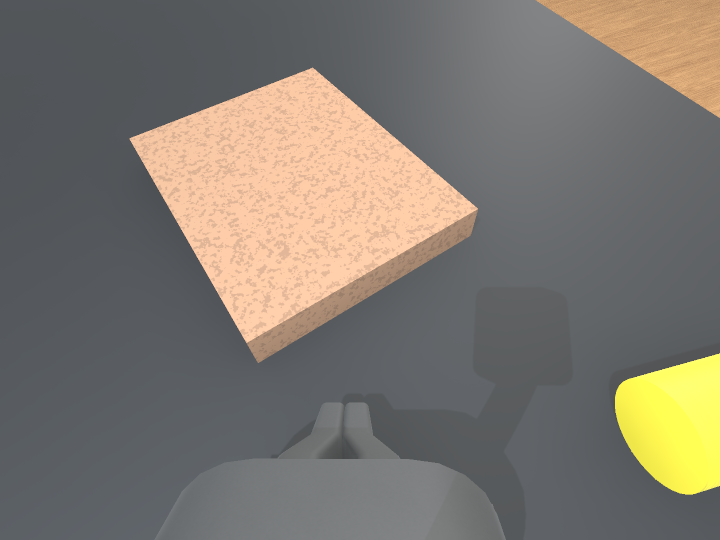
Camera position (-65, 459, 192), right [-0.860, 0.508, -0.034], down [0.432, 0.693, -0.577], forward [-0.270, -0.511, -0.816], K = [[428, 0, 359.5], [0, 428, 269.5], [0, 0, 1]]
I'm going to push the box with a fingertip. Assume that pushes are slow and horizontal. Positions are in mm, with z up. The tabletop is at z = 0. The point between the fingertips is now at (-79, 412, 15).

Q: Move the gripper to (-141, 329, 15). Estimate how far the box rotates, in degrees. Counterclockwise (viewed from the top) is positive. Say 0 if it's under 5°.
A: 12

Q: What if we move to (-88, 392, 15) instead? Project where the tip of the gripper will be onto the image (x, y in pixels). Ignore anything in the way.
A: (341, 376)

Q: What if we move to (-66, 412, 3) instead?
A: (319, 452)

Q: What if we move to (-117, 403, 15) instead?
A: (409, 363)

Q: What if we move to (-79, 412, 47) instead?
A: (339, 402)

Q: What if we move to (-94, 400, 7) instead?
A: (362, 391)

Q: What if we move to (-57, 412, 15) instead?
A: (294, 459)

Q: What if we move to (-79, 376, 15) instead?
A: (305, 356)
